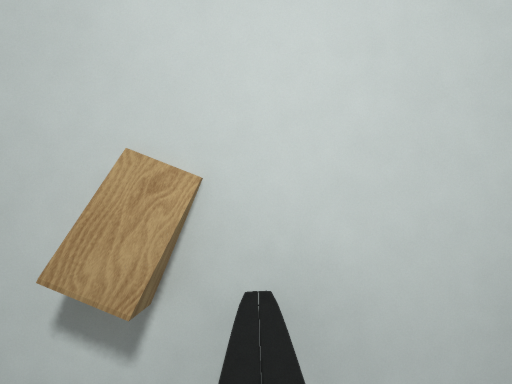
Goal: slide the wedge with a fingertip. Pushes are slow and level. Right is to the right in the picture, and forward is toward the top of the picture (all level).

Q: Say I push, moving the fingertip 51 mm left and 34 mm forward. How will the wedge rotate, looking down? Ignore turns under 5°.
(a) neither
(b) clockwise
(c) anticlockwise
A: c
